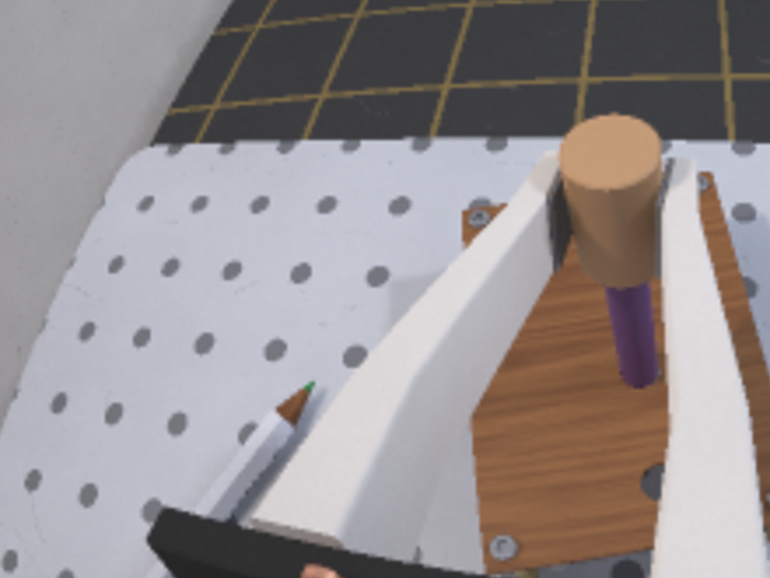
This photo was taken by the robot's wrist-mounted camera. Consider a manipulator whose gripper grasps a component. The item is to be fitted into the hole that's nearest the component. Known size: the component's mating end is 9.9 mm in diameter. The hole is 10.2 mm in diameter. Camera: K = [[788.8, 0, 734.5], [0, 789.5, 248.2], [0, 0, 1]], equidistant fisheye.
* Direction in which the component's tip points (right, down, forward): [-0.04, 0.59, 0.80]
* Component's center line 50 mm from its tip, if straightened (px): (623, 257)
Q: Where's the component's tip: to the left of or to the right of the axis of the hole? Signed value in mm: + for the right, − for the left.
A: 0
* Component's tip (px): (639, 371)
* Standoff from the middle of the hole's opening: 0 mm
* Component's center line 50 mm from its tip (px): (623, 258)
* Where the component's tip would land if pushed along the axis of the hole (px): (639, 371)
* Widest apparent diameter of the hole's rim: 39 px
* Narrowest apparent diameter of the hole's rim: 34 px
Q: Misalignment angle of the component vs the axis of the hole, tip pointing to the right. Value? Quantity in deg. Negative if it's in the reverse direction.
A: 0
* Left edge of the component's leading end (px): (620, 373)
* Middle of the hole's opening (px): (639, 371)
